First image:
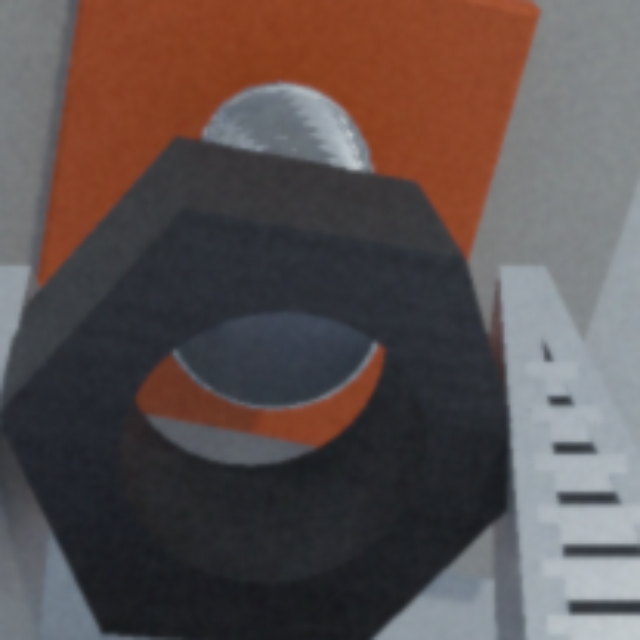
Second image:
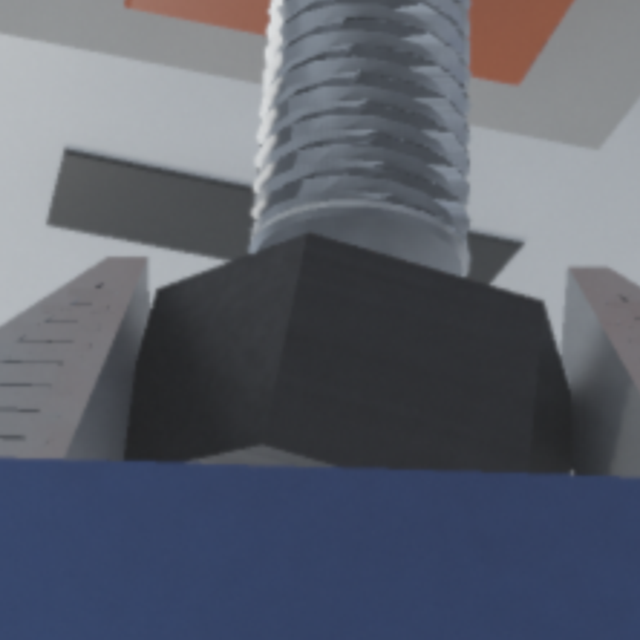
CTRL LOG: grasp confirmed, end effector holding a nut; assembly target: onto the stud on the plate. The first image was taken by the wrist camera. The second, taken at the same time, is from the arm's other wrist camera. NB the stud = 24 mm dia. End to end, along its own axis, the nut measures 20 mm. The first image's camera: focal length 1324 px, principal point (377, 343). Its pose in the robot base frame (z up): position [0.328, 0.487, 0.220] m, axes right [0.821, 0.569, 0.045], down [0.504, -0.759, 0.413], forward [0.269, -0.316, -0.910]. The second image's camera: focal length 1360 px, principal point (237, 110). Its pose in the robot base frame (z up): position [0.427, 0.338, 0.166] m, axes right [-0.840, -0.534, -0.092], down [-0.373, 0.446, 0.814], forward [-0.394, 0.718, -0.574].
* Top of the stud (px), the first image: (273, 311)
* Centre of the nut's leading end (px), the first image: (255, 350)
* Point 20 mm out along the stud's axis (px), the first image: (267, 400)
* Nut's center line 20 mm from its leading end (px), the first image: (275, 451)
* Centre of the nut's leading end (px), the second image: (368, 347)
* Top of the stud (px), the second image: (357, 268)
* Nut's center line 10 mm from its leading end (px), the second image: (351, 439)
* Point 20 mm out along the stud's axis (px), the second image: (349, 450)
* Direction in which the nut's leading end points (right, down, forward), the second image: [0.21, -0.80, 0.56]
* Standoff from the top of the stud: 9.0 mm
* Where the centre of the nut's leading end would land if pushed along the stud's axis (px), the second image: (371, 268)
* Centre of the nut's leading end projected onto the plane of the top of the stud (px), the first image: (259, 313)
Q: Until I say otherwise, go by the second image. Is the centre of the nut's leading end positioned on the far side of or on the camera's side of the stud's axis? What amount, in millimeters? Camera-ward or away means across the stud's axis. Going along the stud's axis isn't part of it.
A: Camera's side, 0.2 mm
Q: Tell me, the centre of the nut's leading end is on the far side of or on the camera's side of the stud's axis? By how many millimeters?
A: Camera's side, 0.2 mm
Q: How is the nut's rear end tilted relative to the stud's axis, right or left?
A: Left
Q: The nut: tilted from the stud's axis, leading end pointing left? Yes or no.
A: No
